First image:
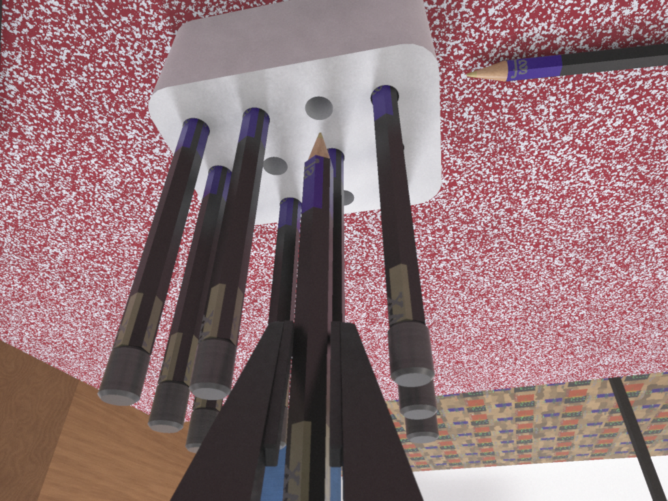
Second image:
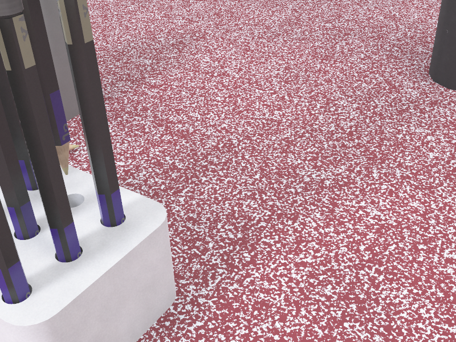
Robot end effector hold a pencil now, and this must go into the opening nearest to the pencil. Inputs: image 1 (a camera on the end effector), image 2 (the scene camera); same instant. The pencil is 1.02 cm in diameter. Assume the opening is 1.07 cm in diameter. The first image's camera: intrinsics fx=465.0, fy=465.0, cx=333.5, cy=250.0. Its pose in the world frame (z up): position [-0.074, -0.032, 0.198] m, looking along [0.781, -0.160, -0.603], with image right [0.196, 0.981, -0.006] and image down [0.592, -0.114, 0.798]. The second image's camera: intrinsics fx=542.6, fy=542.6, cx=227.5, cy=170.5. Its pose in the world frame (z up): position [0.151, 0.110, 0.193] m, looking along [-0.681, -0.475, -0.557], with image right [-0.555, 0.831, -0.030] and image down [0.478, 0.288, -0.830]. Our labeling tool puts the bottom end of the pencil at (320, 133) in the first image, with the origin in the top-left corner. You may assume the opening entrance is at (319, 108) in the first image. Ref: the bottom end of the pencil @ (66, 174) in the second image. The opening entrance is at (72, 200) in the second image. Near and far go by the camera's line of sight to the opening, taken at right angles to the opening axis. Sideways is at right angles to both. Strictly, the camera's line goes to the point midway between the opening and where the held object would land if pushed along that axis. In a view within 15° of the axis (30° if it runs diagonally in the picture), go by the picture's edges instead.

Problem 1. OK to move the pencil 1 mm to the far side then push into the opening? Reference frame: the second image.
Yes. It's already straight, so go ahead.
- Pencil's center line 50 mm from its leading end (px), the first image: (316, 242)
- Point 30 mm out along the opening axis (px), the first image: (316, 162)
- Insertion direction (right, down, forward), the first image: [0.01, -0.80, 0.60]
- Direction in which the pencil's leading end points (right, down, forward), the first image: [0.01, -0.80, 0.60]
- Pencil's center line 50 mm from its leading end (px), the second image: (41, 65)
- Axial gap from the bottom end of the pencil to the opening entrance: 15 mm
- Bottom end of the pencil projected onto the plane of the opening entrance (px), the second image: (73, 201)
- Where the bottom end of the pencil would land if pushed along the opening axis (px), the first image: (321, 108)
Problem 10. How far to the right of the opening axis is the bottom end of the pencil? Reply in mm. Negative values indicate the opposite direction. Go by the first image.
1
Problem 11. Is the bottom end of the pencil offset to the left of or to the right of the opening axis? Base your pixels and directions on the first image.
Right
